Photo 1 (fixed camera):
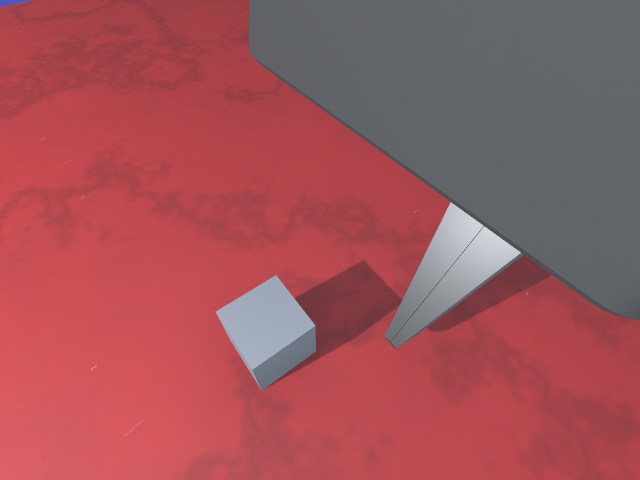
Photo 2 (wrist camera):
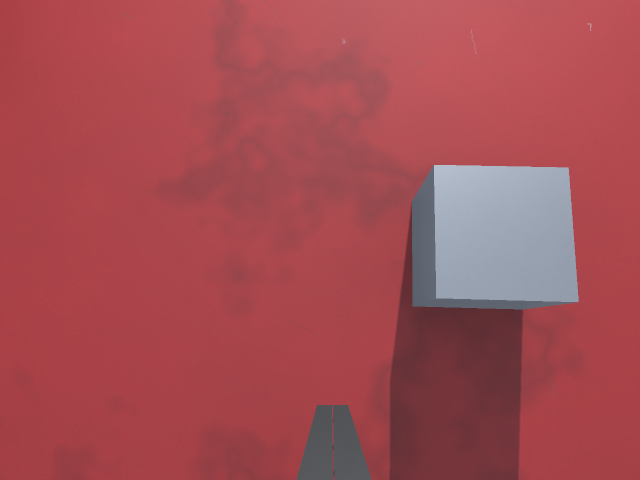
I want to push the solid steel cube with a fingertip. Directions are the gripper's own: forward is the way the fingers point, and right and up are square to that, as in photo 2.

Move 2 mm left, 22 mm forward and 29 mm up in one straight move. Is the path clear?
Yes

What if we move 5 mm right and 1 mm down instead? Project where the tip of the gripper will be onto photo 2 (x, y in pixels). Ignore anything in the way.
(357, 432)
